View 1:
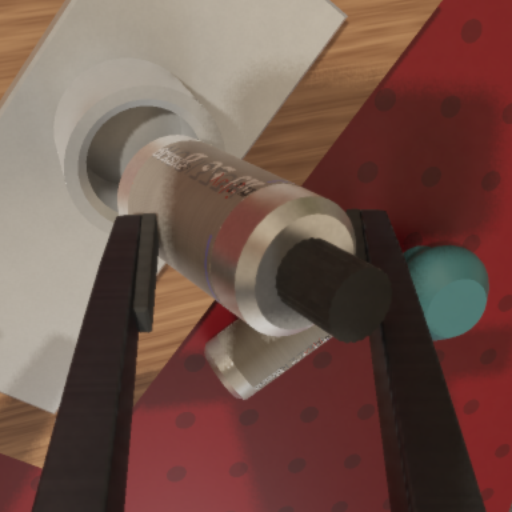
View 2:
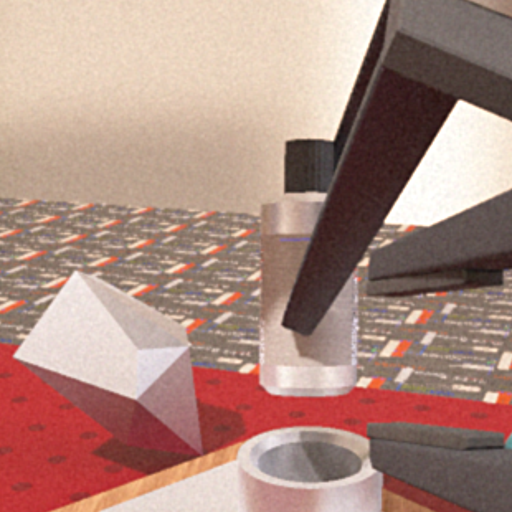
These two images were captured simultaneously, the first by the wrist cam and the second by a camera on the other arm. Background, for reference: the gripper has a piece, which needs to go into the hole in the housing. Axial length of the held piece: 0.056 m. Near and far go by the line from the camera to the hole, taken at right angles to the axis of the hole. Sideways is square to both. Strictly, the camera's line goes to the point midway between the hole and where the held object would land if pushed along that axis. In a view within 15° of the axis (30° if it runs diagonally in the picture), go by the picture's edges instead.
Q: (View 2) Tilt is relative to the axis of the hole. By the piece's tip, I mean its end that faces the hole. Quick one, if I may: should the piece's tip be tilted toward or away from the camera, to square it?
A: Away
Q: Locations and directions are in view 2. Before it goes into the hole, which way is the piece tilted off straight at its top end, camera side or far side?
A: Far side
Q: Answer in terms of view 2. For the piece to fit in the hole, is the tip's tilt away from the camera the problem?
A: No
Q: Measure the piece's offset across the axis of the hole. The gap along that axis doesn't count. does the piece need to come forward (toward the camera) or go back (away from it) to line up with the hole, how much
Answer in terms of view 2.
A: forward, 1 mm
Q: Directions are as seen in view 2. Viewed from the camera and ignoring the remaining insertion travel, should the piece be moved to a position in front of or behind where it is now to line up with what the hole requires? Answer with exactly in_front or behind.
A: in_front
